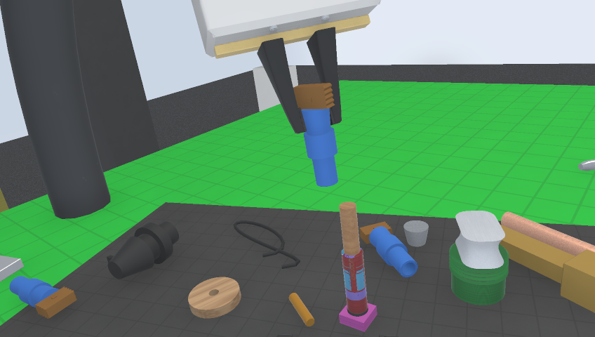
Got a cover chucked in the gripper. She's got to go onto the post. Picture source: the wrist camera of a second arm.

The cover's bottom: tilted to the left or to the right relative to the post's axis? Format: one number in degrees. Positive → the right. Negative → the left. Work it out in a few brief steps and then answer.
Bottom at [327, 182]
50 mm back along its center line: [315, 112]
If it were straight, that would be at [319, 112]
The difference has a component of 3.8 px to the left
At about 1.53 px/mm, that's 3.8 / 1.53 = 2.5 mm
Its top leans asin(2.5 / 50) = 3° that way, so its bottom points to the right
Answer: 3
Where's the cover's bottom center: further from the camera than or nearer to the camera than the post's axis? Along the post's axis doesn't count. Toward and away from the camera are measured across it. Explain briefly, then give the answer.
Bottom at [327, 182], post at [347, 205]
Gap along the axis ≈ 2.7 mm
Pushed straight on, it lands at [327, 186]
Its miss has a component of 21.3 px further from the camera
Scale that way ≈ 0.65 px/mm
Offset = 21.3 / 0.65 = 32.8 mm
Answer: Further
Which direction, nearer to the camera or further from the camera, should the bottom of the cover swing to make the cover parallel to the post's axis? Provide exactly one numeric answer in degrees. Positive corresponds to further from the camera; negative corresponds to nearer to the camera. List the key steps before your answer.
If it were straight, the cover would be seen about 66° from end-on
It's seen about 68° from end-on
Its top leans 68 - 66 = 2° further from the camera, so its bottom points nearer to the camera
Answer: 2
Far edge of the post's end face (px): [346, 201]
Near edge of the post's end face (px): [348, 209]
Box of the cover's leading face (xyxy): [316, 178, 338, 187]
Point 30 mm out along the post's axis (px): [343, 160]
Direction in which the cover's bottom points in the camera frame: [0.18, 0.92, 0.34]
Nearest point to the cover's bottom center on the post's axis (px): [347, 201]
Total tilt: 3°
